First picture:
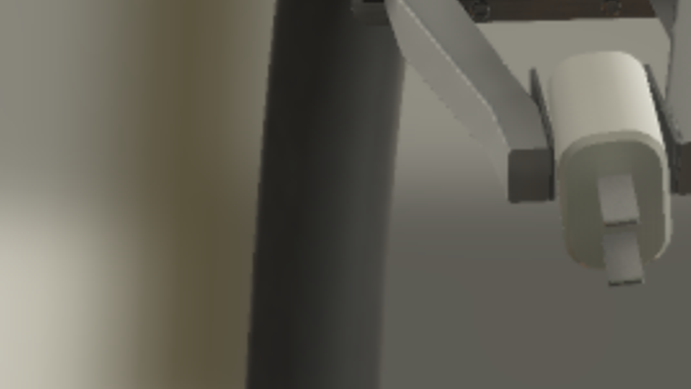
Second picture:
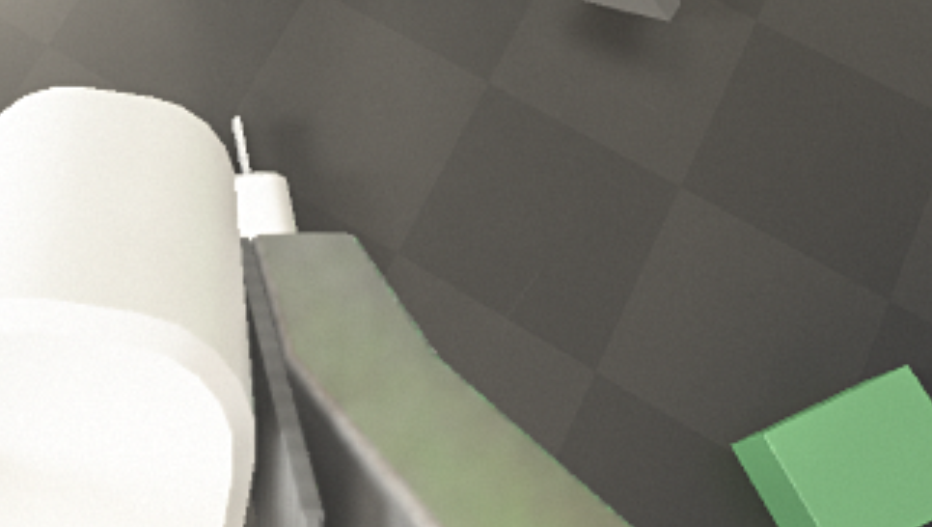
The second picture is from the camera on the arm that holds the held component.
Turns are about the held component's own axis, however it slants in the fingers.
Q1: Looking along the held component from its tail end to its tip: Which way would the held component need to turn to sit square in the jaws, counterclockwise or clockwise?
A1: counterclockwise
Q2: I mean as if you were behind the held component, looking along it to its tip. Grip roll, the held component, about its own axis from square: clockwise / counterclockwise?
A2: clockwise
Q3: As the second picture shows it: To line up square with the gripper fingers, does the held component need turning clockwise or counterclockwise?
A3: counterclockwise
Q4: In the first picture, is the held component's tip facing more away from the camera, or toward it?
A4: toward
